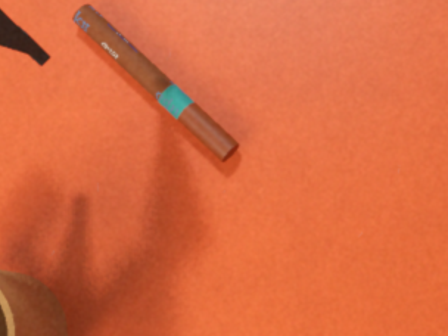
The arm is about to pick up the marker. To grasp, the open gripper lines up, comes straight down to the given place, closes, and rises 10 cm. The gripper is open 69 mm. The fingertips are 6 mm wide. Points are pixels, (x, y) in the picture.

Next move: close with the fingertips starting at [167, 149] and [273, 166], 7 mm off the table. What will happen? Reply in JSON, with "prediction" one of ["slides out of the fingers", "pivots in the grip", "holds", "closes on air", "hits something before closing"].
{"prediction": "slides out of the fingers"}
